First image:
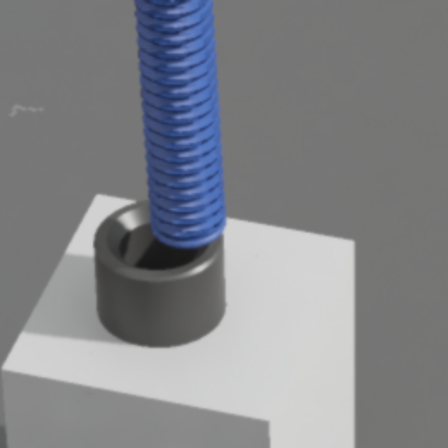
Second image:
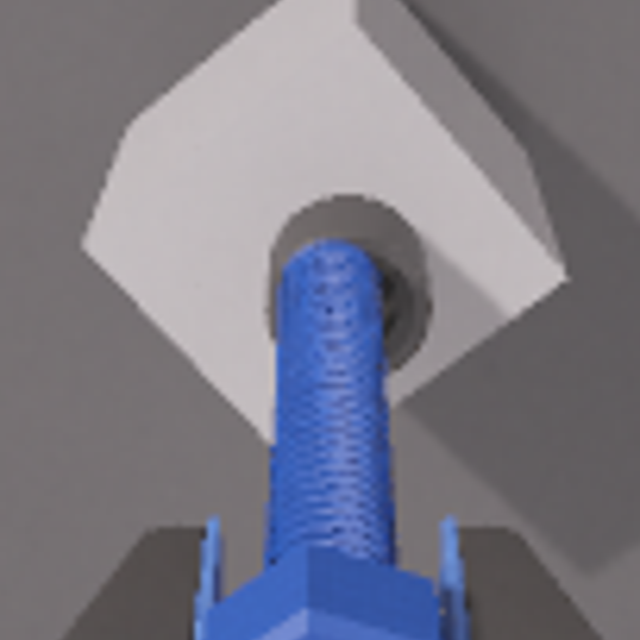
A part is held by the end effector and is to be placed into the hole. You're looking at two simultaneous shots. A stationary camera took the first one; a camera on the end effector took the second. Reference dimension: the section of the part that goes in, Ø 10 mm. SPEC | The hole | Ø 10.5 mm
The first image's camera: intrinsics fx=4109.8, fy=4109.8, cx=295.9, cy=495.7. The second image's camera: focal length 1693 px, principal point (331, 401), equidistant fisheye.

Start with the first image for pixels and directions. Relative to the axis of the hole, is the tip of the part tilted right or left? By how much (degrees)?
right, 1.4 degrees
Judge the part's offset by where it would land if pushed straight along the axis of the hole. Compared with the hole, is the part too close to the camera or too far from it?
Too close
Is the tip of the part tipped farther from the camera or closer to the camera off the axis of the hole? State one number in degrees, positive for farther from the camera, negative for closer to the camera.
-2.0
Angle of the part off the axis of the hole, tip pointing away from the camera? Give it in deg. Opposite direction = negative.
-2.0
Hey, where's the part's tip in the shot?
(188, 227)
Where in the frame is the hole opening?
(158, 237)
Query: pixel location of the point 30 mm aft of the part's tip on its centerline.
(175, 33)
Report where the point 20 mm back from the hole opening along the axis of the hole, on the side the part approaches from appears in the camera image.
(153, 114)
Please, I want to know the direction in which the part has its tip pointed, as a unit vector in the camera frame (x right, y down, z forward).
[0.04, 0.76, 0.65]
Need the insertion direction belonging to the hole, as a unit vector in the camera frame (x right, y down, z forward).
[0.01, 0.74, 0.67]
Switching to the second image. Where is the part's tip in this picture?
(331, 283)
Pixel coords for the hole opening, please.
(348, 311)
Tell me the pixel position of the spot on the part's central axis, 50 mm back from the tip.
(330, 572)
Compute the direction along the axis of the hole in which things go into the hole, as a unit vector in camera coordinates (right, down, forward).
[0.00, -0.44, 0.90]
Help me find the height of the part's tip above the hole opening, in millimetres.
4.1 mm
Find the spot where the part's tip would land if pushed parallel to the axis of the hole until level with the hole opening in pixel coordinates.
(331, 268)
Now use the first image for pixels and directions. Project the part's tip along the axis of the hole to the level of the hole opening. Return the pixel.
(189, 251)
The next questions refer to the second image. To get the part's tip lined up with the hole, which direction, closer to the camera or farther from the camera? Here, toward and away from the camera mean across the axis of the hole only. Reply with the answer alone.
farther
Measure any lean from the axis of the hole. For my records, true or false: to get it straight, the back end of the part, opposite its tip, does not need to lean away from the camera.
True
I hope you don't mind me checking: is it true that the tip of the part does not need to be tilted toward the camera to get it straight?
Yes
